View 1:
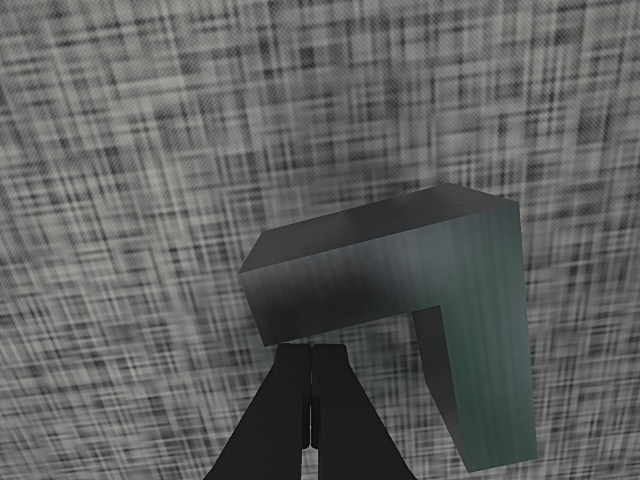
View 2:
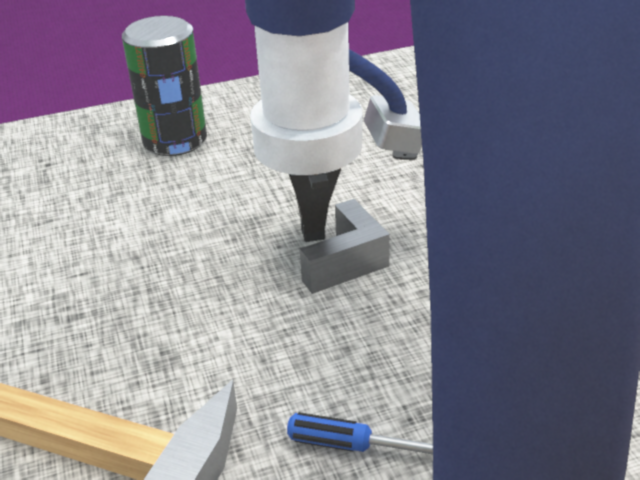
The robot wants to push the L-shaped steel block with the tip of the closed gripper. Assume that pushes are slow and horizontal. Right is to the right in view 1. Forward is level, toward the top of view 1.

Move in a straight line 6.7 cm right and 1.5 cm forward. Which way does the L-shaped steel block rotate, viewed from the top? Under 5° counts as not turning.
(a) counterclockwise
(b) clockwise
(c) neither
a
